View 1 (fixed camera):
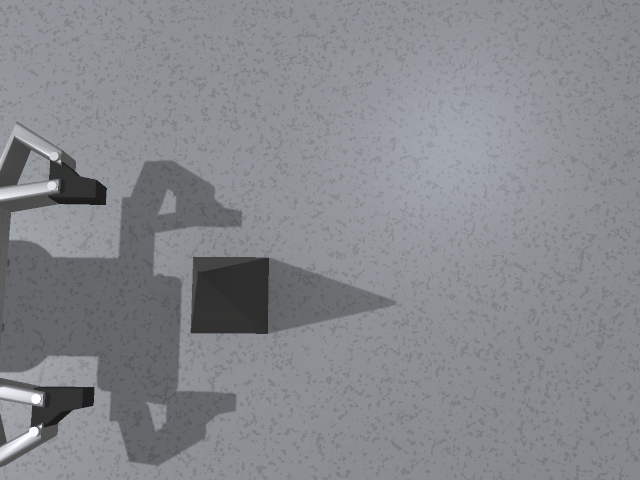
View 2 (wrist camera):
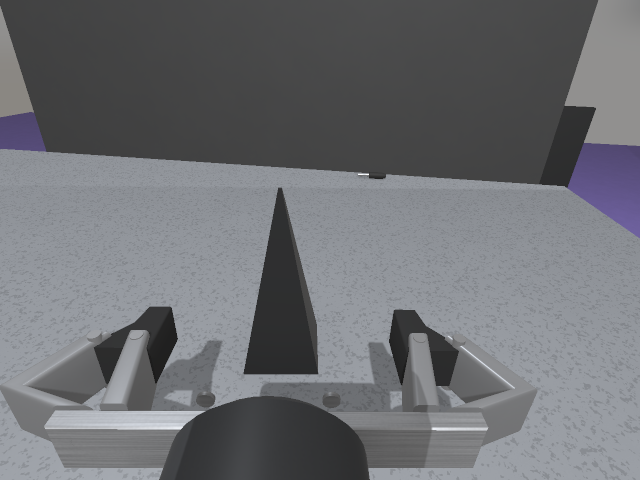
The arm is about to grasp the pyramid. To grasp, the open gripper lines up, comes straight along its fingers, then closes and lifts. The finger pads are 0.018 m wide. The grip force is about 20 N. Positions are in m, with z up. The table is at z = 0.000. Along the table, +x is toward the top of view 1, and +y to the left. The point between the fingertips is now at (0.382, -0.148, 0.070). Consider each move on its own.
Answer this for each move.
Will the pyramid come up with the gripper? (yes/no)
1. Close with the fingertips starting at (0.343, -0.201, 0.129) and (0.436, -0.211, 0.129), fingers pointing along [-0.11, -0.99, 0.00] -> no
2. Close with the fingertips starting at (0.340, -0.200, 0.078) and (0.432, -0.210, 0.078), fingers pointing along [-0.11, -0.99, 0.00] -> yes
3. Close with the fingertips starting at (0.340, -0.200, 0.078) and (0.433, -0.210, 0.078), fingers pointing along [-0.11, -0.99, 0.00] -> yes
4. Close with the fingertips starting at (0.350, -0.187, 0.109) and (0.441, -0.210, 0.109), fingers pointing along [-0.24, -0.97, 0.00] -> no
